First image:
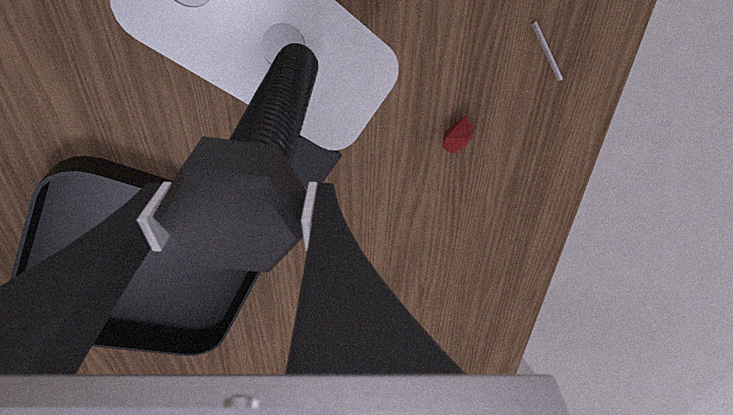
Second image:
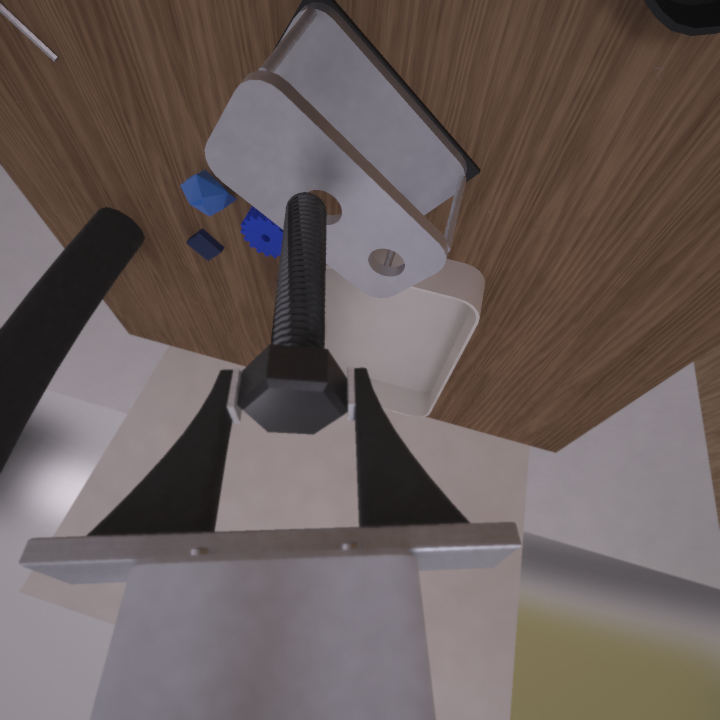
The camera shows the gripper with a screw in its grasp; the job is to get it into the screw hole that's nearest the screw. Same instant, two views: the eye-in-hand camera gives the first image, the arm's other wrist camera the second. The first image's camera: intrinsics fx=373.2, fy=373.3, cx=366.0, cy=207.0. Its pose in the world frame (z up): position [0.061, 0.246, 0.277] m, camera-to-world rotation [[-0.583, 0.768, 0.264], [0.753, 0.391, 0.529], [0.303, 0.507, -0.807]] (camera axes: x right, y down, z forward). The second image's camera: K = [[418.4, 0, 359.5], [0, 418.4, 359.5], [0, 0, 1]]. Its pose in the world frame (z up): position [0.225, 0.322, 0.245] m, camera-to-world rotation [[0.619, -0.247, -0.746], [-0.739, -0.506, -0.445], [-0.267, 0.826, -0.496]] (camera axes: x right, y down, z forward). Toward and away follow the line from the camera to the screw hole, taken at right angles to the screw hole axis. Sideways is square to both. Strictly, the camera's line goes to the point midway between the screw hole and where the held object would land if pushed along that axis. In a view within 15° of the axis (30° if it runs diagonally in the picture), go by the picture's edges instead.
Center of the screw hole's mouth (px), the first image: [284, 47]
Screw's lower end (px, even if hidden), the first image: [297, 64]
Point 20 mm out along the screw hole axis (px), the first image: [289, 54]
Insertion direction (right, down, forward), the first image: [-0.30, -0.51, 0.81]
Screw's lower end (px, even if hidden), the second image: [306, 209]
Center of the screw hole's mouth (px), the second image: [322, 208]
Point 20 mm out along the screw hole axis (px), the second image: [309, 234]
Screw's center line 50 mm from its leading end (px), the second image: [302, 278]
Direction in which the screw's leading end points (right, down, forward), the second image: [-0.04, -0.79, 0.61]
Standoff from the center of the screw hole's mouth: 10 mm
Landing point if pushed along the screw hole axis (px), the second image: [313, 196]
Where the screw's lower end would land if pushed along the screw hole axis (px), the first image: [294, 59]

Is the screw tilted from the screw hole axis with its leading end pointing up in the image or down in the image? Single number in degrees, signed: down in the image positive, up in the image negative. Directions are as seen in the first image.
-8

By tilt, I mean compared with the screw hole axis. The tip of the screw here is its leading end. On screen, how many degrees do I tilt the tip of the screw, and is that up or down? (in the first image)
8°, down

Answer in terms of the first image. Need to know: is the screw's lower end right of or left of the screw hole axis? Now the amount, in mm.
Right, 4 mm

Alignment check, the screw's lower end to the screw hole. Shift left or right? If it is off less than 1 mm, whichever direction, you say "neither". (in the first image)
Left

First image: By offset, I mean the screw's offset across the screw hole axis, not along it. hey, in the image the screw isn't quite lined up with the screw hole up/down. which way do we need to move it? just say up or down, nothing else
up

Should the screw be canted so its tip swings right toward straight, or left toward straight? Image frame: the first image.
Left

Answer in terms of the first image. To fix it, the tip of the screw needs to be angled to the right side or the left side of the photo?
It needs to be angled to the left side.
